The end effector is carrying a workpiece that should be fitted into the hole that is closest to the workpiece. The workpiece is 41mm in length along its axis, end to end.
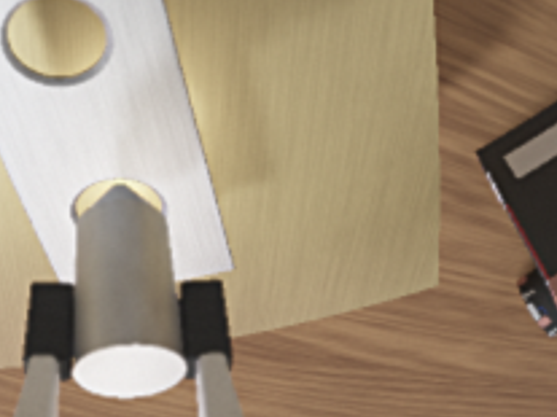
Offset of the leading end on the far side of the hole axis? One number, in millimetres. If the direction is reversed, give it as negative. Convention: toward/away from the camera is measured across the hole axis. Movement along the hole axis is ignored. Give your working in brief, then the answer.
Leading end at (119, 189), hole at (119, 212)
Gap along the axis ≈ 2.5 mm
Pushed straight in, it lands at (119, 181)
Its miss has a component of 31.8 px towards the camera
Scale that way ≈ 3.48 px/mm
Offset = 31.8 / 3.48 = 9.1 mm
Answer: -9.1
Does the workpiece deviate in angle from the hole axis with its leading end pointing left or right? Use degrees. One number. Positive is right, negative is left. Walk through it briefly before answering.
Leading end at (119, 189)
30 mm back along its center line: (126, 315)
If it were straight, that would be at (120, 309)
The difference has a component of 6.6 px right
At about 6.11 px/mm, that's 6.6 / 6.11 = 1.1 mm
Its rear end leans asin(1.1 / 30) = 2° that way, so its leading end points left
Answer: -2
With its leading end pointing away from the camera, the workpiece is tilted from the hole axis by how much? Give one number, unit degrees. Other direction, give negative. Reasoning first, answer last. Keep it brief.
If it were straight, the workpiece would be seen about 44° from end-on
It's seen about 47° from end-on
Its rear end leans 47 - 44 = 3° away from the camera, so its leading end points towards the camera
Answer: -3
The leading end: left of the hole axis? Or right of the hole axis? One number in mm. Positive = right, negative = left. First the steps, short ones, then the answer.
Leading end at (119, 189), hole at (119, 212)
Gap along the axis ≈ 2.5 mm
Pushed straight in, it lands at (119, 181)
Its miss has a component of 0.8 px right
Scale that way ≈ 5.02 px/mm
Offset = 0.8 / 5.02 = 0.2 mm
Answer: +0.2
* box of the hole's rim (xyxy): [76, 182, 161, 240]
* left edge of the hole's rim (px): (76, 212)
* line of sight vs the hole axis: 45 deg
